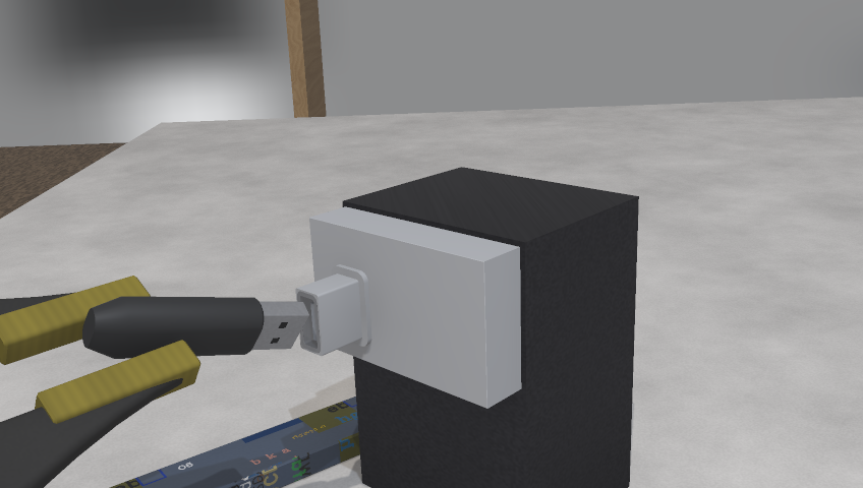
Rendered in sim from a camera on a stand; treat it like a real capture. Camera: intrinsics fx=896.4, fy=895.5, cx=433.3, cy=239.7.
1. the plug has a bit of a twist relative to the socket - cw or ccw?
cw
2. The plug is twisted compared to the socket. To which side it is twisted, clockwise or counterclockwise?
Clockwise
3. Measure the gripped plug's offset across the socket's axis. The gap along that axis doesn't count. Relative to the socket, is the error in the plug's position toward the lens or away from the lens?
Toward the lens
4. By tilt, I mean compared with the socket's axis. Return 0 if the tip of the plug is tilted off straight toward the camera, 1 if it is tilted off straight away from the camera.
0
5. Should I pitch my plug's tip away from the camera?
Yes.
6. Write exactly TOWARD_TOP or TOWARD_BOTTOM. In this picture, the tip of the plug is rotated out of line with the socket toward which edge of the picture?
TOWARD_BOTTOM
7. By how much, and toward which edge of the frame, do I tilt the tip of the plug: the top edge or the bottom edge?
18° toward the top edge
